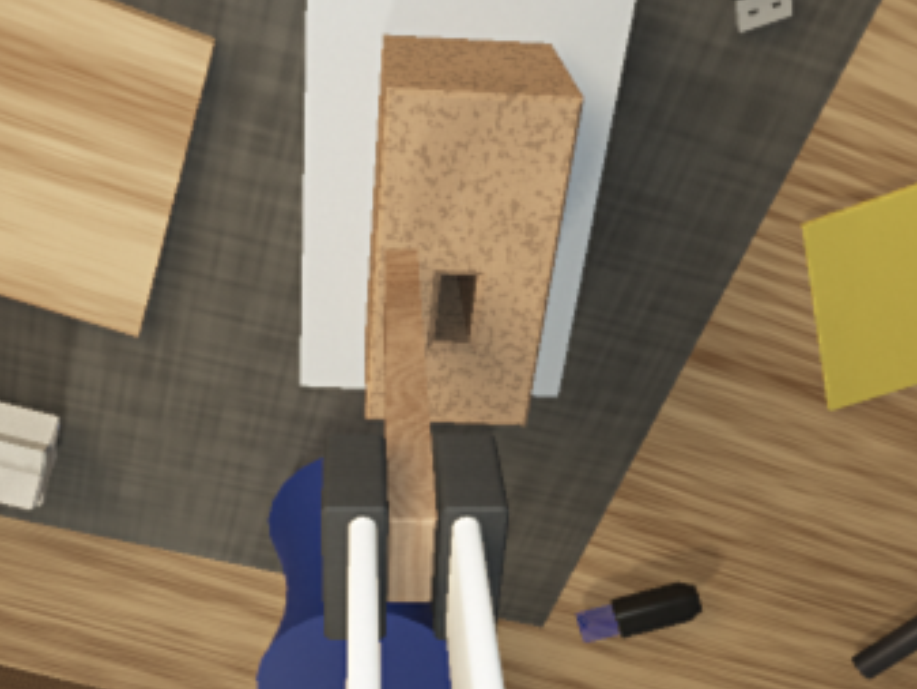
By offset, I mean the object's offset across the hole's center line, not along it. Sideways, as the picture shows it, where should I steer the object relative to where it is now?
Further right
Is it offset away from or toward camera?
Toward
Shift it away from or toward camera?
Away
